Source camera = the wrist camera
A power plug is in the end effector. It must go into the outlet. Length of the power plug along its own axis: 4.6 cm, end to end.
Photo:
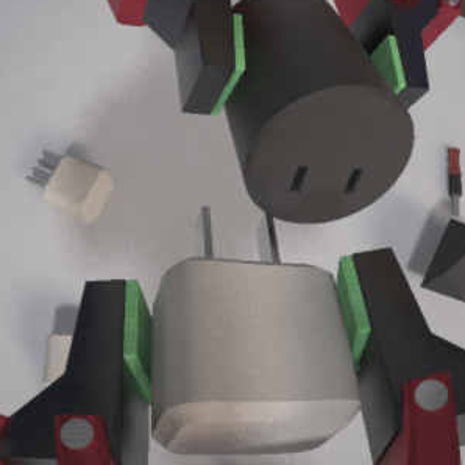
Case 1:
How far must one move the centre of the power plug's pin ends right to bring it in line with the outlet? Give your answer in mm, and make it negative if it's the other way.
20.4
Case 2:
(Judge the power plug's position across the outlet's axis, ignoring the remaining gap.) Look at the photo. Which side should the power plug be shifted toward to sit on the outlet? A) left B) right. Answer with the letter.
B
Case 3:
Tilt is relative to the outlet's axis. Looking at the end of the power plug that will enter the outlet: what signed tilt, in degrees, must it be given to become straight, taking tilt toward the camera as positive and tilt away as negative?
-3°
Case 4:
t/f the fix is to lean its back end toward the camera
true
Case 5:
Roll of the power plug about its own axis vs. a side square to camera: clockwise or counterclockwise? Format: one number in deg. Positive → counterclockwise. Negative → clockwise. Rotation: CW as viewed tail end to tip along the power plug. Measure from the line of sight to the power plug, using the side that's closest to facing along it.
-19
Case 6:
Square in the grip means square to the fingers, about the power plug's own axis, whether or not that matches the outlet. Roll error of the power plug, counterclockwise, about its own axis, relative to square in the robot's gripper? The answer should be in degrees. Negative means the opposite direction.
-19
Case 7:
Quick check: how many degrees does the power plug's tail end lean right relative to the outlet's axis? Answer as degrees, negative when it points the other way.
-6
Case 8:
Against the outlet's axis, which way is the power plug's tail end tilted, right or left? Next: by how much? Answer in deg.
Left, 6°
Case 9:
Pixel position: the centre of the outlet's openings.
[326, 181]
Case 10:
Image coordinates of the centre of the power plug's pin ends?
[233, 218]
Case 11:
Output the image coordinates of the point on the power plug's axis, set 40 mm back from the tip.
[253, 408]
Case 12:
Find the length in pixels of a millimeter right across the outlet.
4.7
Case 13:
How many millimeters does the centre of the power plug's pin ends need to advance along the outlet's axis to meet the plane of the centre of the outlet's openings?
5.3 mm
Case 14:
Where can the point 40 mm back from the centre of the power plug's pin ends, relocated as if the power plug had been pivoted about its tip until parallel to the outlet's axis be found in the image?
[275, 398]
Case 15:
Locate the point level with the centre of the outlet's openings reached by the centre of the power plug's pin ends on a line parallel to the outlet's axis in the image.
[229, 199]
